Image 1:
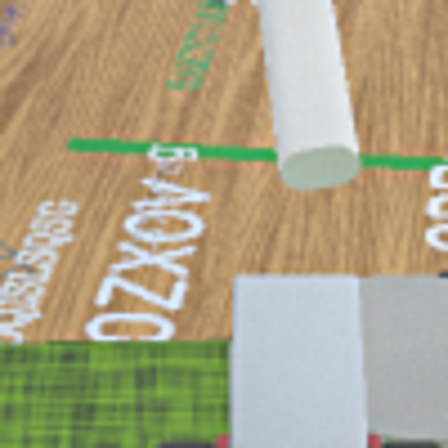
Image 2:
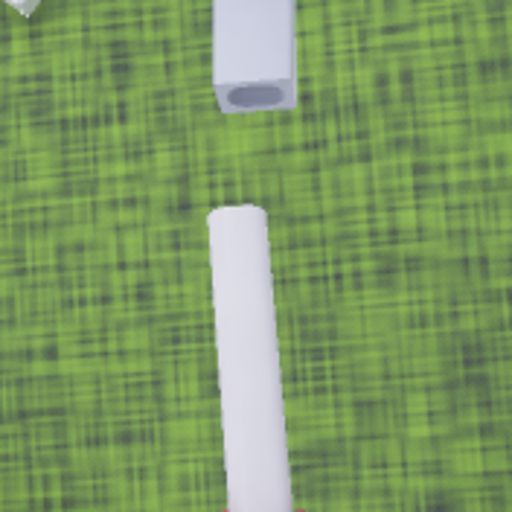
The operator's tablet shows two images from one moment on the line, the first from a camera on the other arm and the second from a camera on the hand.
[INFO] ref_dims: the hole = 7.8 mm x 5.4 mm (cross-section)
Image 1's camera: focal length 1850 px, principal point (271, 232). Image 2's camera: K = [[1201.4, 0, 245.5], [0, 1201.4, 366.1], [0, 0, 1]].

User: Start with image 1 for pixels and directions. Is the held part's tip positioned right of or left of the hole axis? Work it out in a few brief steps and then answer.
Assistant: Leading end at (319, 168), hole at (295, 310)
Gap along the axis ≈ 17.5 mm
Pushed straight in, it lands at (324, 298)
Its miss has a component of 28.8 px right
Scale that way ≈ 12.08 px/mm
Offset = 28.8 / 12.08 = 2.4 mm
Final answer: right
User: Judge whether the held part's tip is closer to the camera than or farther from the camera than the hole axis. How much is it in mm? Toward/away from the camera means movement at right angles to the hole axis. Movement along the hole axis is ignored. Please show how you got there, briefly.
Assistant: Image 1: leading end at (319, 168), hole at (295, 310)
Image 2: leading end at (236, 215), hole at (255, 96)
Let g be the gap along the axis, d the offset away from image 1's camera, and s the offset to the right in image 1
s ≈ 2.4 mm
In image 1 it looks 12.8 mm out along the axis: 0.67 g - 0.74 d + 0.01 s = 12.8
In image 2 it looks 14.8 mm out along the axis: 0.87 g + 0.49 d + 0.05 s = 14.8
Solving: g = 17.6 mm, d = -1.3 mm
Final answer: closer, 1.3 mm
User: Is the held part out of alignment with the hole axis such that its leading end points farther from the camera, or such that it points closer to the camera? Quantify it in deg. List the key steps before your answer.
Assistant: Leading end at (319, 168)
20 mm back along its center line: (298, 29)
If it were straight, that would be at (315, 42)
The difference has a component of 14.4 px closer to the camera
At about 8.54 px/mm, that's 14.4 / 8.54 = 1.7 mm
Its rear end leans asin(1.7 / 20) = 5° that way, so its leading end points farther from the camera
Final answer: farther, 5°
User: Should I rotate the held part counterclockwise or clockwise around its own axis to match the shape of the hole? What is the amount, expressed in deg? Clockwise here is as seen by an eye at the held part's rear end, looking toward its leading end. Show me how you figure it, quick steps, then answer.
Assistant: Across its leading end, its midline runs from (280, 174) to (359, 161)
Matched to the hole, that would run from (279, 170) to (359, 166)
So it's rolled about 8° clockwise
Final answer: counterclockwise, 8°
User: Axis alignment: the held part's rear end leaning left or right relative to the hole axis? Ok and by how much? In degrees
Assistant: left, 5°
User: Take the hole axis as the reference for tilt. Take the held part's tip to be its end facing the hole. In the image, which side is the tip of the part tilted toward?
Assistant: Right
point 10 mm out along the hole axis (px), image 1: (294, 233)
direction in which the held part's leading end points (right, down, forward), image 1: [0.08, 0.70, -0.71]
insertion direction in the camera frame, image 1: [0.00, 0.64, -0.77]
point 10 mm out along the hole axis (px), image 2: (256, 165)
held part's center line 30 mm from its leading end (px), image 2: (255, 439)
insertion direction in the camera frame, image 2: [0.00, -0.96, 0.28]
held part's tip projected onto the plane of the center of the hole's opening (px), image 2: (236, 92)
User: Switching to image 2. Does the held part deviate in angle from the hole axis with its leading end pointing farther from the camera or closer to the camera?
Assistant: farther
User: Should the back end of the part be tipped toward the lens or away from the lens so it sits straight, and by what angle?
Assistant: Away from the lens, 5°
